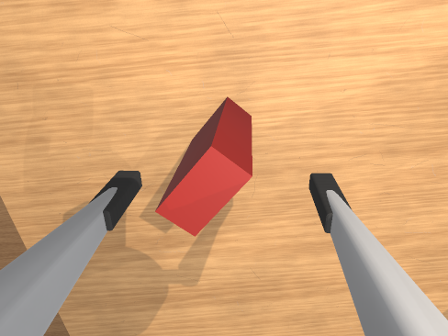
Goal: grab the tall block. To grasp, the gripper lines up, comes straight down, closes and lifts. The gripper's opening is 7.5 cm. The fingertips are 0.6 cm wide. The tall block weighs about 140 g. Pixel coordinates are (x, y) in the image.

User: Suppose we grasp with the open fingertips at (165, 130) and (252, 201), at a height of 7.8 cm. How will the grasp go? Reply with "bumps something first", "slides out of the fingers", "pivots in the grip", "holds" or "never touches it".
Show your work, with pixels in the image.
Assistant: Way in: clear.
The fingers overlap it by 3.1 cm from their tips.
Width at the pads: 2.7 cm
Once gripped, the pads press on it head-on.
Weight: about 140 g
Center of mass: (214, 152), 0.2 cm horizontally from the middle of where it's gripped
The pads can hold that.
Answer: holds
